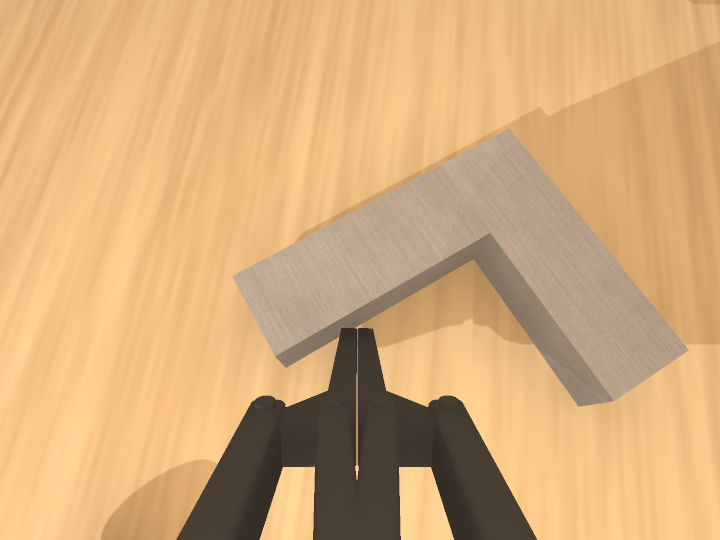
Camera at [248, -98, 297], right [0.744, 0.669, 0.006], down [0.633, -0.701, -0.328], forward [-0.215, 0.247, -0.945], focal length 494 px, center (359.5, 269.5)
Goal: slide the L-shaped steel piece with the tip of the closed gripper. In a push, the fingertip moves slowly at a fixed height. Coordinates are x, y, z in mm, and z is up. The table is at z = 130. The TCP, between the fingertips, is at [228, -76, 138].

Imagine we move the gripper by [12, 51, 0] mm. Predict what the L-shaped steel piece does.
It slides along with almost no turn.
